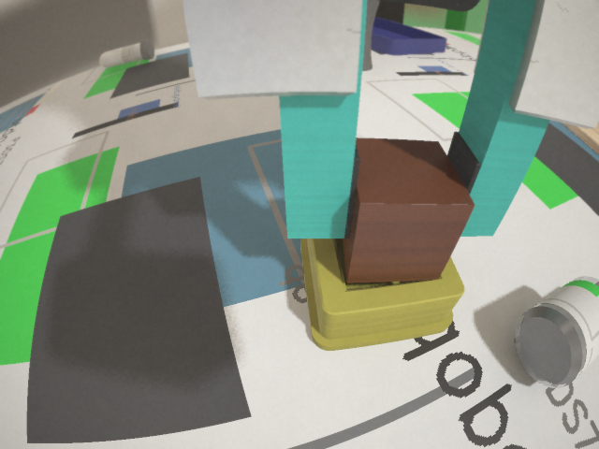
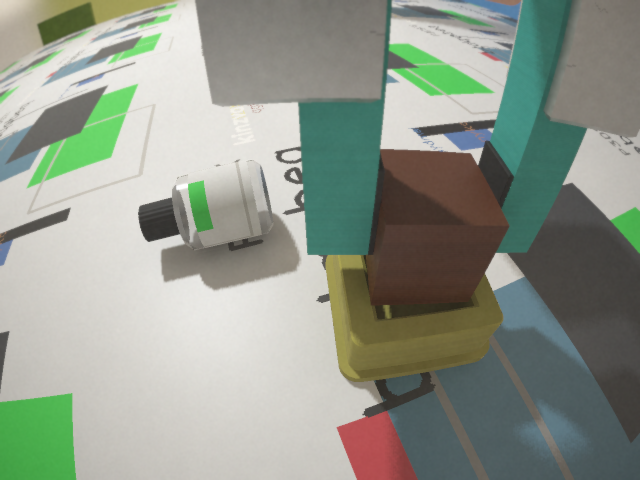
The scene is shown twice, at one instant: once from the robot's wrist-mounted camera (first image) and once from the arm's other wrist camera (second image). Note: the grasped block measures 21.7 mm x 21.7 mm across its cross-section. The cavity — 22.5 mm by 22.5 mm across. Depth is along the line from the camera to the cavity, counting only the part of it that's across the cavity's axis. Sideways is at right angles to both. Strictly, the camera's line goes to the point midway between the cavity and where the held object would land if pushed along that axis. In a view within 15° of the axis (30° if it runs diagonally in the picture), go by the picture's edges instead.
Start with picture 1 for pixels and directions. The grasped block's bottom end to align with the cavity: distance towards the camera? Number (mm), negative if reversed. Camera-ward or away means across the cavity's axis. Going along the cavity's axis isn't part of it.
0

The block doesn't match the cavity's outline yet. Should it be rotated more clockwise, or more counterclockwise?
It should be rotated more counterclockwise.

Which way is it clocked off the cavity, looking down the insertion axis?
Clockwise
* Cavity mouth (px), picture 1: [382, 245]
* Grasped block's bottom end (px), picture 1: [386, 244]
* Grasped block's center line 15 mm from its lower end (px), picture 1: [399, 198]
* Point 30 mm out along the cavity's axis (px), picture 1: [407, 139]
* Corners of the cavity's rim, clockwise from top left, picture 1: [331, 217], [409, 211], [438, 276], [347, 288]
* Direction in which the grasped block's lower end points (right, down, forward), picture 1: [0.02, 0.70, 0.72]
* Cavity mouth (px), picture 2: [416, 269]
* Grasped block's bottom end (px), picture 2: [413, 263]
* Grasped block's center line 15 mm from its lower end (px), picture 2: [427, 215]
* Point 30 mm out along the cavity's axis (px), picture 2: [447, 159]
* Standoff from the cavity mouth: 1 mm
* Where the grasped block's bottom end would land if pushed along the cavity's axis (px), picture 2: [412, 266]
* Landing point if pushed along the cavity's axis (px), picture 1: [385, 247]

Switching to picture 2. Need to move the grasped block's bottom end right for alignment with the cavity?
Yes

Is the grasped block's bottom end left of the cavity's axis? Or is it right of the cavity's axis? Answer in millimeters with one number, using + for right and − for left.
-1
